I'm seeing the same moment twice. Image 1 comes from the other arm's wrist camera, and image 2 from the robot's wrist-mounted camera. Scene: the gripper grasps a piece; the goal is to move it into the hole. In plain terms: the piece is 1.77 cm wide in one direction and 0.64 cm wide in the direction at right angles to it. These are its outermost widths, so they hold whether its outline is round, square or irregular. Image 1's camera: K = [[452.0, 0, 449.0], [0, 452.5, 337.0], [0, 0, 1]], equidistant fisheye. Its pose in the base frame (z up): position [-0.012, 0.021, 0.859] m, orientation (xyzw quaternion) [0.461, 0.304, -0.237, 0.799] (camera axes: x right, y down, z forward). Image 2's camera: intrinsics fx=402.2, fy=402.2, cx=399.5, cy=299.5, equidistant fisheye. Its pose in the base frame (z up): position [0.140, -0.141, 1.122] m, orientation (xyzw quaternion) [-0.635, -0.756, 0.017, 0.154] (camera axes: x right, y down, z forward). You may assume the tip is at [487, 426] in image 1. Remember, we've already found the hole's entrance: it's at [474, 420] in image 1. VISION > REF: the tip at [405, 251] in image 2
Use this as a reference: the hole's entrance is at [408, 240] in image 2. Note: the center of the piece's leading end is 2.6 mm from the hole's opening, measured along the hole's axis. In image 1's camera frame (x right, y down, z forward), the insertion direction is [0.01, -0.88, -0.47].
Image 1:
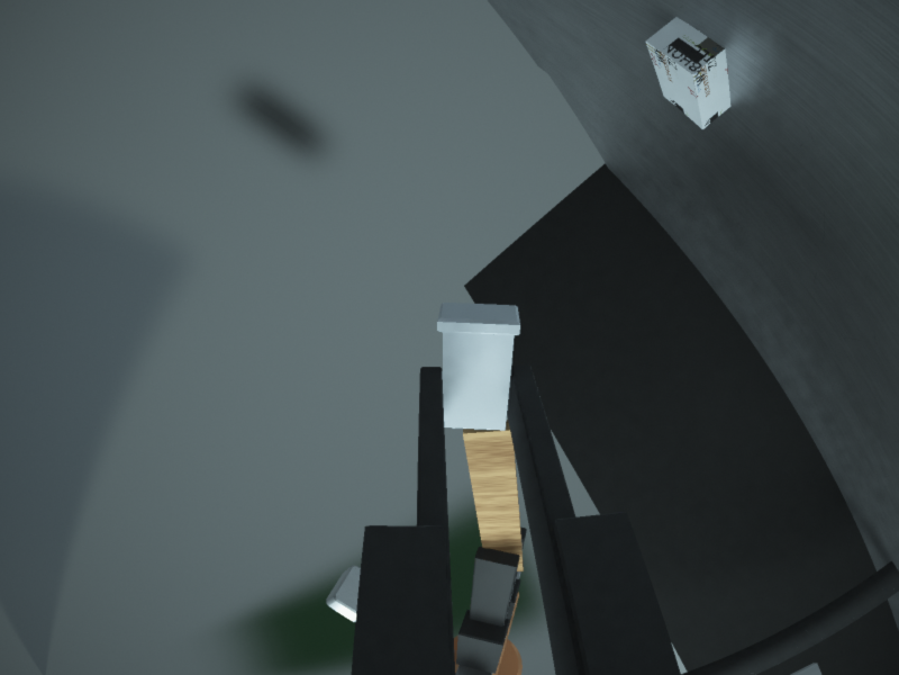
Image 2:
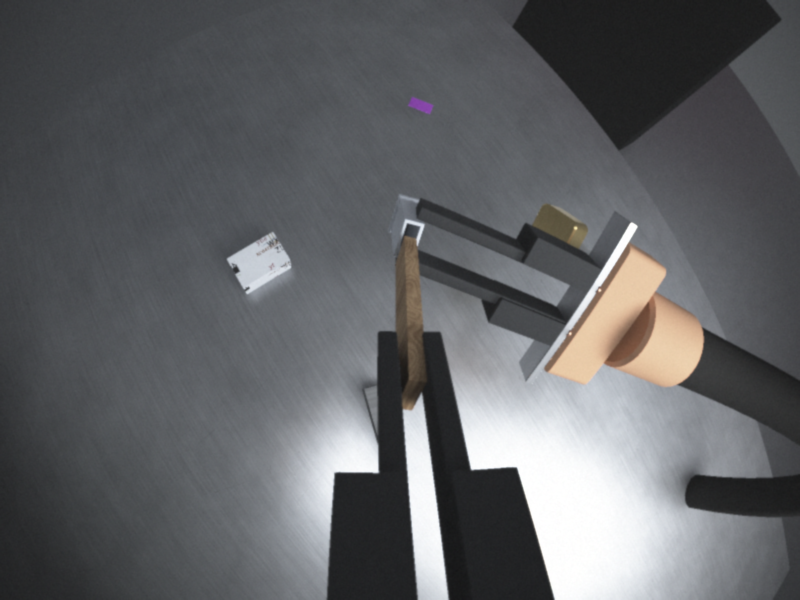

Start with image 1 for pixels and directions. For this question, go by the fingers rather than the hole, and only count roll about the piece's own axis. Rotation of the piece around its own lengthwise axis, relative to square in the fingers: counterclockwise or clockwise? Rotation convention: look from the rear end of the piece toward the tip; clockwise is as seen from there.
Clockwise

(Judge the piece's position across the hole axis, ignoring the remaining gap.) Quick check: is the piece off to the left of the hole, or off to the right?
It's off to the right.

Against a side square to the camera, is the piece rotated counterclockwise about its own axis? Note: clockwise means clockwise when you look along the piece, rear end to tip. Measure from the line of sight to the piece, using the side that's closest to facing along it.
Yes

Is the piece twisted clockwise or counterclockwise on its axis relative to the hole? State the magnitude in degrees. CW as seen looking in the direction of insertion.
Counterclockwise, 1 degree

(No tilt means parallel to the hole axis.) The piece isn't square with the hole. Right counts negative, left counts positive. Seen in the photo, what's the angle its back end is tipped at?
-9°

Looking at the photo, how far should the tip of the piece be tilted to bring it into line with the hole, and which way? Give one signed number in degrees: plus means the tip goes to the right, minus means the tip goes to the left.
9°
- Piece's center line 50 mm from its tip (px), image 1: [498, 514]
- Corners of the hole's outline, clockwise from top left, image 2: [406, 222], [420, 226], [410, 258], [396, 255]
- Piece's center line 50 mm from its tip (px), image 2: [408, 315]
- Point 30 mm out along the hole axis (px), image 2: [413, 266]
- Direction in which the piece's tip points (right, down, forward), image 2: [-0.01, -0.64, 0.77]
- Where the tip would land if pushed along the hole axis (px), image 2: [405, 249]
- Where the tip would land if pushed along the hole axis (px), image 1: [487, 420]

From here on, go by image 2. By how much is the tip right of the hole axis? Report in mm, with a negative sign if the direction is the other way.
-2.3
